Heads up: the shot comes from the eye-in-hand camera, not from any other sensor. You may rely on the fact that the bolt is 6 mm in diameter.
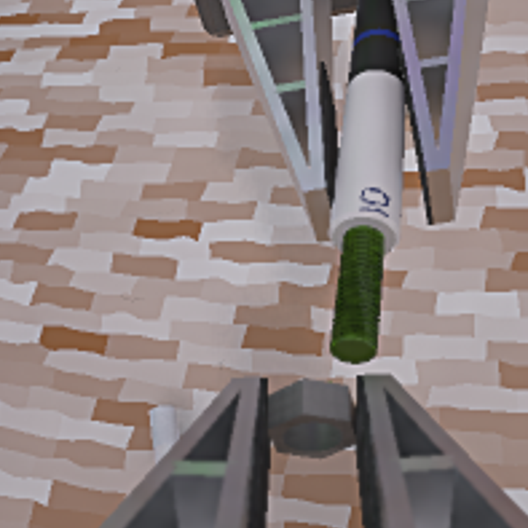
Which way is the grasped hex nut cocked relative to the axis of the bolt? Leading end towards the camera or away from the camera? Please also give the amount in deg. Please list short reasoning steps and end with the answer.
If it were straight, the grasped hex nut would be seen about 61° from end-on
It's seen about 58° from end-on
Its rear end leans 61 - 58 = 3° towards the camera, so its leading end points away from the camera
Answer: 3 degrees away
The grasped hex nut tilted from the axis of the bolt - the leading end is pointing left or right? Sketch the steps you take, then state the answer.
Leading end at [312, 401]
10 mm back along its center line: [313, 474]
If it were straight, that would be at [301, 475]
The difference has a component of 11.8 px right
At about 8.96 px/mm, that's 11.8 / 8.96 = 1.3 mm
Its rear end leans asin(1.3 / 10) = 7° that way, so its leading end points left
Answer: left
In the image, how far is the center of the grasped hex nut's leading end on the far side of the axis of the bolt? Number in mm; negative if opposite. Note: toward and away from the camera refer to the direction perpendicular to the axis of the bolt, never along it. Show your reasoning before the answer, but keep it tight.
Leading end at [312, 401], bolt at [353, 352]
Gap along the axis ≈ 6.5 mm
Pushed straight on, it lands at [318, 356]
Its miss has a component of 8.2 px away from the camera
Scale that way ≈ 4.36 px/mm
Offset = 8.2 / 4.36 = 1.9 mm
Answer: 1.9
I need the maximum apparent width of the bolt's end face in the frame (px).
48
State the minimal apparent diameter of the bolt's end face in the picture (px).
25
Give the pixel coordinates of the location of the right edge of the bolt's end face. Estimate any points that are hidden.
[376, 354]
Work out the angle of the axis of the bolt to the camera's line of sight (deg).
57
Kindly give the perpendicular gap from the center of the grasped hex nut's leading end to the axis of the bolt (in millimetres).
4.6
